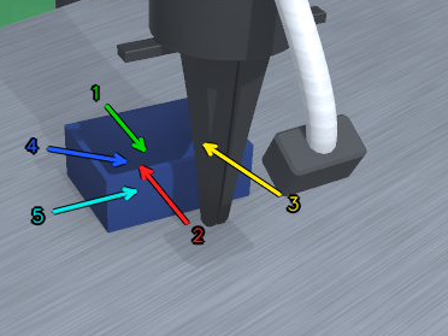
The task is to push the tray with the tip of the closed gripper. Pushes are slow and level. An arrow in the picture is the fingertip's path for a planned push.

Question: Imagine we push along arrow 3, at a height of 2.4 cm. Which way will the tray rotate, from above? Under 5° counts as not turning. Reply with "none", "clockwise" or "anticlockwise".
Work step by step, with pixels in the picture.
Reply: The push goes from (279, 194) to (205, 144).
In the picture, it goes mostly left.
The center of mass is at (157, 166). Projected to the push's height, it's at (157, 152).
The push's line passes above the center of mass.
Pushing left, above the center of mass, turns it counterclockwise.
Answer: anticlockwise
